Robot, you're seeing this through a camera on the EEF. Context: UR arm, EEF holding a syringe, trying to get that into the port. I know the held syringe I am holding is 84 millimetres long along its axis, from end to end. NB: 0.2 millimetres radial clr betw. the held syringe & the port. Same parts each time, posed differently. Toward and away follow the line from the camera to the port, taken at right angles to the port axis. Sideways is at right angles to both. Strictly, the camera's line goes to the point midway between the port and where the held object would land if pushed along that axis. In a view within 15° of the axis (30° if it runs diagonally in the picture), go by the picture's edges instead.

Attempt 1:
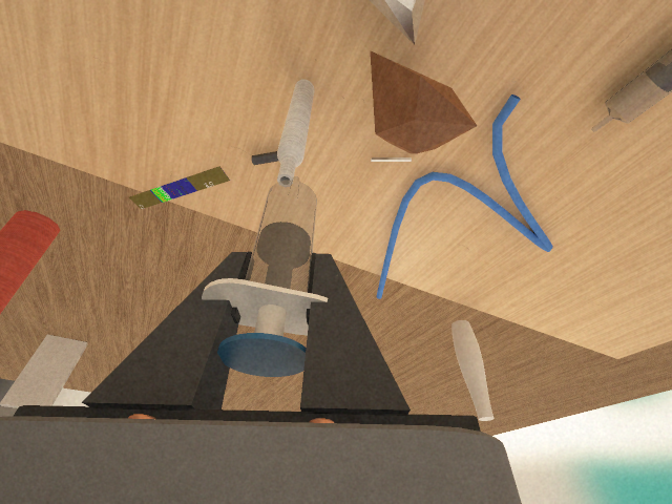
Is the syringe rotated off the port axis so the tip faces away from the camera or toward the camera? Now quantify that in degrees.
0 degrees

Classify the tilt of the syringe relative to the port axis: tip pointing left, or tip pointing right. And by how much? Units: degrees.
0 degrees

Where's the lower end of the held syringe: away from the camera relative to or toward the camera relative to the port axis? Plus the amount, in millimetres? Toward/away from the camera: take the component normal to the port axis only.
toward, 3.4 mm

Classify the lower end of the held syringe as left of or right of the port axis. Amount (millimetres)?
right, 4.8 mm

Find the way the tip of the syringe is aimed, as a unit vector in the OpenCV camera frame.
[0.02, -0.74, 0.67]

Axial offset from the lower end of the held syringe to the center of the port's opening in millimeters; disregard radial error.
1.8 mm

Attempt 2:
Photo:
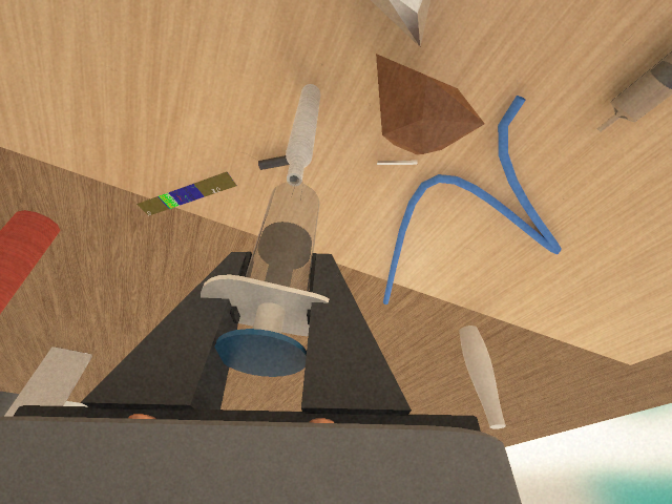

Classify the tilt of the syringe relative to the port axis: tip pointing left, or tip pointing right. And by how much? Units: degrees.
right, 1 degree

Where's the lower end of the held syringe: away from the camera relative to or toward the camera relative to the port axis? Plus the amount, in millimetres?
toward, 1.2 mm

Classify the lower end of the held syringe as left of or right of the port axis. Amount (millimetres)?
right, 2.5 mm

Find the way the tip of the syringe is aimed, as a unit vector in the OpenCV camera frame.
[0.04, -0.72, 0.69]

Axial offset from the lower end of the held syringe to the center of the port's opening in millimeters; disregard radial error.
2.6 mm

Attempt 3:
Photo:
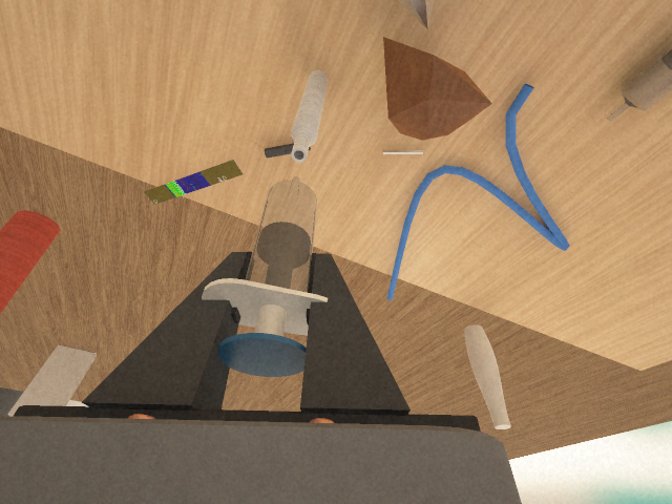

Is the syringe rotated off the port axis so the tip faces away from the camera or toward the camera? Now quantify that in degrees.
toward, 2 degrees

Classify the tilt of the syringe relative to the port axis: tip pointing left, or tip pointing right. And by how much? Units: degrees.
left, 2 degrees

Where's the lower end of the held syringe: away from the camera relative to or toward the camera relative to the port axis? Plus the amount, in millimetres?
away, 6.2 mm

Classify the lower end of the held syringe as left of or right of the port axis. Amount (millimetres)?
right, 1.4 mm

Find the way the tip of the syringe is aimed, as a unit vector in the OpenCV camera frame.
[0.02, -0.74, 0.67]

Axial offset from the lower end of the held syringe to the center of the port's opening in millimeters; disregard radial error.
10.6 mm

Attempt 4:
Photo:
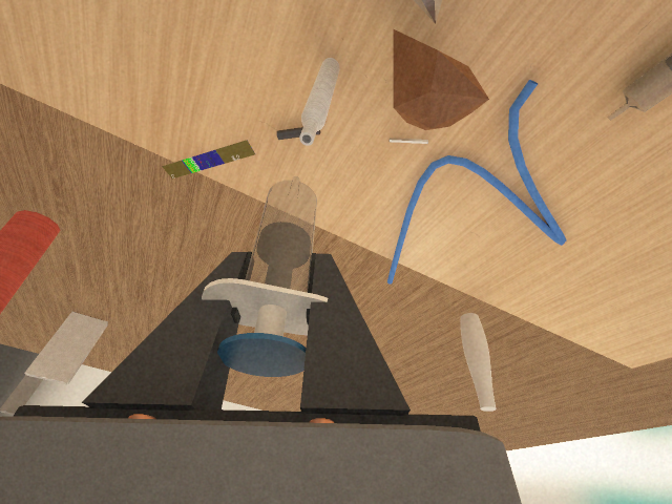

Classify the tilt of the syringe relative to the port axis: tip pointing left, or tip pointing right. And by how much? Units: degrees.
left, 5 degrees

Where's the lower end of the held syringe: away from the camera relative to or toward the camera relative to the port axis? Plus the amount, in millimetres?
away, 3.5 mm

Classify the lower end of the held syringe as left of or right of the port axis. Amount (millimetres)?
right, 1.2 mm

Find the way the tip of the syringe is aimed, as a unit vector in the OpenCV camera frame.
[0.02, -0.74, 0.67]

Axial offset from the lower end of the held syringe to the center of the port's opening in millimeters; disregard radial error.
30.0 mm

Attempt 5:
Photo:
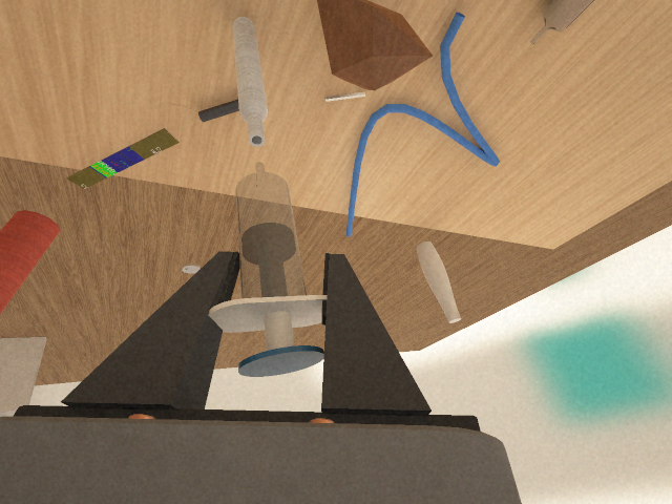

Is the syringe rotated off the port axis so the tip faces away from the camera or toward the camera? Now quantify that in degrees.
0 degrees

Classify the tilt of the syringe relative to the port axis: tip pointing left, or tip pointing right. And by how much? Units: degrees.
0 degrees

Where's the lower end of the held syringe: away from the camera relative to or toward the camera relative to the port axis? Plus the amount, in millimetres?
away, 0.1 mm

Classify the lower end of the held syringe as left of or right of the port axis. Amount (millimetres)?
left, 0.1 mm

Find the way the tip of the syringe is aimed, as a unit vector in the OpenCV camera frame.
[-0.20, -0.84, 0.51]

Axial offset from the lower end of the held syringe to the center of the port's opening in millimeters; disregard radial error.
16.0 mm

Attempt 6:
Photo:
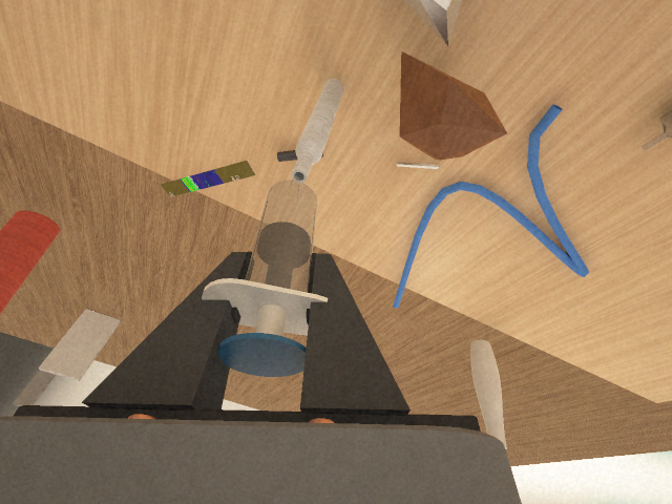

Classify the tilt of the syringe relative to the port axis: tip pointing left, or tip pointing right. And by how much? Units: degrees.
left, 7 degrees

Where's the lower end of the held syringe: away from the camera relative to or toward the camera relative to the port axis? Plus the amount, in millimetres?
away, 0.7 mm

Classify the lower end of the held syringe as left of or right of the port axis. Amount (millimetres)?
left, 0.7 mm

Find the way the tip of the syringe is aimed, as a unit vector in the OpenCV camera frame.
[0.02, -0.74, 0.67]

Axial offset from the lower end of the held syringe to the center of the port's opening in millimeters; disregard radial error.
2.0 mm

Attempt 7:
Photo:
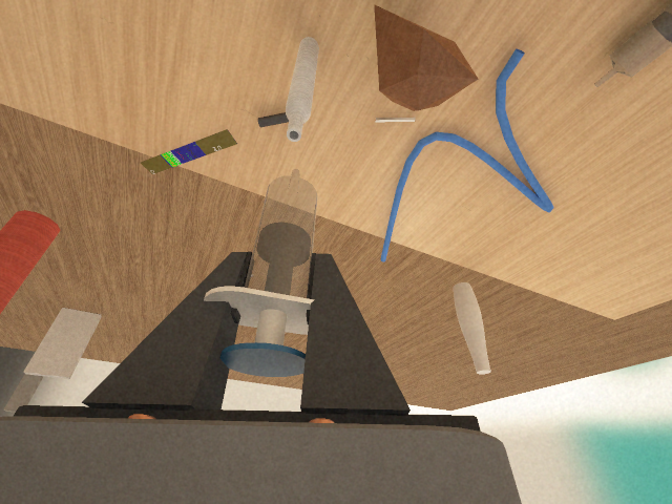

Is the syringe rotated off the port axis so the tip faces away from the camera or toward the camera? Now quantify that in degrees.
0 degrees

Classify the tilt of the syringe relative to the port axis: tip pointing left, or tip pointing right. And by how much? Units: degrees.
0 degrees

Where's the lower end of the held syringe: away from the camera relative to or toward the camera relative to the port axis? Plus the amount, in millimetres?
away, 0.7 mm

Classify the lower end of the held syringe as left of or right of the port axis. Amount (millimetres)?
right, 3.7 mm

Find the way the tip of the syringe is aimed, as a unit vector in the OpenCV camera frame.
[0.03, -0.80, 0.60]

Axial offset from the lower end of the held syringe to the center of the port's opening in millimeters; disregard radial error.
25.9 mm

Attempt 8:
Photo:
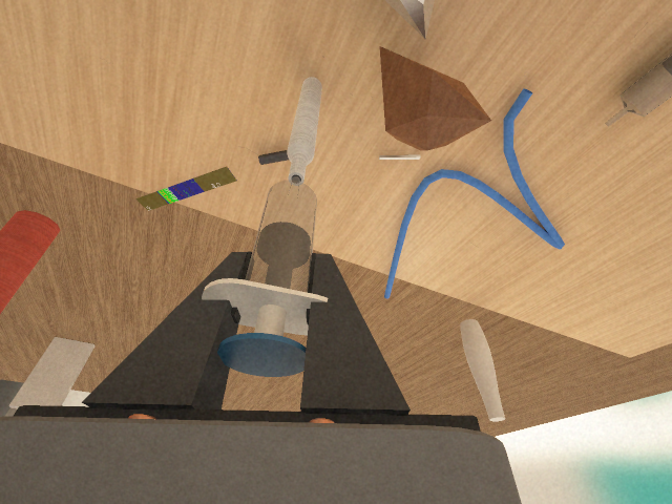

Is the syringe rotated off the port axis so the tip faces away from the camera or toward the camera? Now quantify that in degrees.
0 degrees

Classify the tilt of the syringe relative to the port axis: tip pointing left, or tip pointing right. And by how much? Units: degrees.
0 degrees

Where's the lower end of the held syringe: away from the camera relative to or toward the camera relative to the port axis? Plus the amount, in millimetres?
0.0 mm

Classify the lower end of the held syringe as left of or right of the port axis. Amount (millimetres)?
0.0 mm

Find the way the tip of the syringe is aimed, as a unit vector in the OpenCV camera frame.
[0.02, -0.74, 0.67]

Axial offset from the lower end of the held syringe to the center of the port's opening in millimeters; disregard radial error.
0.2 mm
